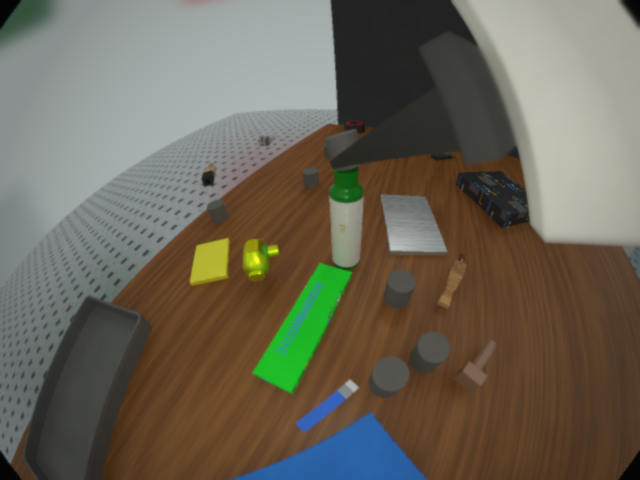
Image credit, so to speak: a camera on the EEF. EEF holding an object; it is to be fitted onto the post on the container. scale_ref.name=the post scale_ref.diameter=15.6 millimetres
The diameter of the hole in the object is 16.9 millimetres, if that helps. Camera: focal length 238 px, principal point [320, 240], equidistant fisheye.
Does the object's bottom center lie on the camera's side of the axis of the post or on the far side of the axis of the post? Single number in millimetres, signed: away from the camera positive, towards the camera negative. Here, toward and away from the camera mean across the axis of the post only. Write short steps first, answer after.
Bottom at [350, 165], post at [346, 168]
Gap along the axis ≈ 3.6 mm
Pushed straight on, it lands at [350, 170]
Its miss has a component of 2.3 px towards the camera
Scale that way ≈ 0.68 px/mm
Offset = 2.3 / 0.68 = 3.4 mm
Answer: -3.4

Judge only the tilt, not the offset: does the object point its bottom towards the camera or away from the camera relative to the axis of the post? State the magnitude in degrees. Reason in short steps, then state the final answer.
If it were straight, the object would be seen about 66° from end-on
It's seen about 77° from end-on
Its upper end leans 77 - 66 = 11° away from the camera, so its bottom points towards the camera
Answer: 11 degrees towards

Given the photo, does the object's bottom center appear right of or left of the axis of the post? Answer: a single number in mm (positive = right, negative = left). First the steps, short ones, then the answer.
Bottom at [350, 165], post at [346, 168]
Gap along the axis ≈ 3.6 mm
Pushed straight on, it lands at [350, 170]
Its miss has a component of 4.3 px right
Scale that way ≈ 1.63 px/mm
Offset = 4.3 / 1.63 = 2.6 mm
Answer: 2.6
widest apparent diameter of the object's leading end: 33 px
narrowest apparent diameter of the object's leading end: 7 px
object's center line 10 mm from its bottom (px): [345, 149]
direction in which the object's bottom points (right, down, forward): [0.34, 0.82, 0.46]
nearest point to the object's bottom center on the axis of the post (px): [346, 163]
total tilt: 20 degrees
